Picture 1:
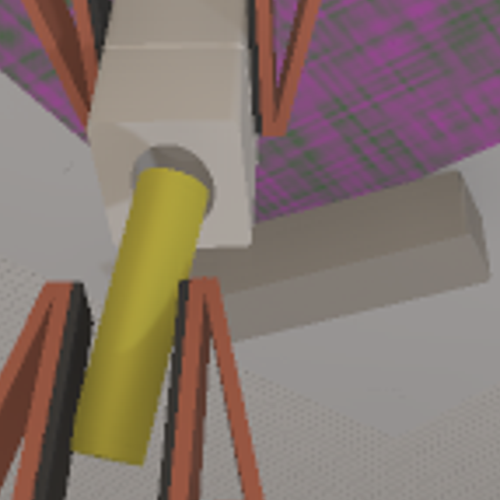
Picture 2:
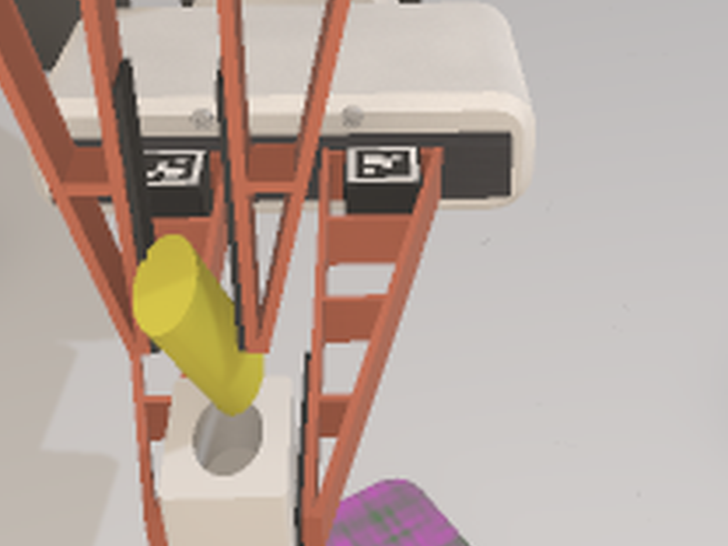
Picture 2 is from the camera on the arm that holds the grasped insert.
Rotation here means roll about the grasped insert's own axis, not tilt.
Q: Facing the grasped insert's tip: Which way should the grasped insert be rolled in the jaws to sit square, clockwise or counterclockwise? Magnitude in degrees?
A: clockwise, 6 deg

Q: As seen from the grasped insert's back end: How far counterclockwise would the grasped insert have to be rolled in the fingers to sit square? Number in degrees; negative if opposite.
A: 6
